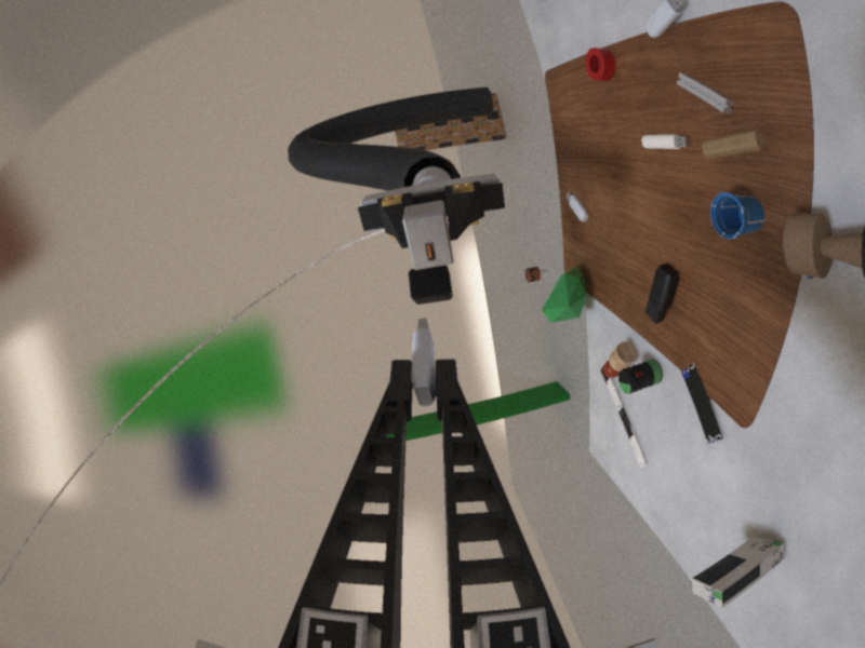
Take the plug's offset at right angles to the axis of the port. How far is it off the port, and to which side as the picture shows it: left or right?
4 mm to the left
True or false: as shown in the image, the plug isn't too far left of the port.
False
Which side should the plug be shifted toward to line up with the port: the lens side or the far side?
the lens side
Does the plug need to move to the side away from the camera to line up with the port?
No
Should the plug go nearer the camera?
Yes
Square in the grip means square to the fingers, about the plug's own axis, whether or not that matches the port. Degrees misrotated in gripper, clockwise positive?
-10.9°
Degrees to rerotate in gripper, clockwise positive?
+10.9°
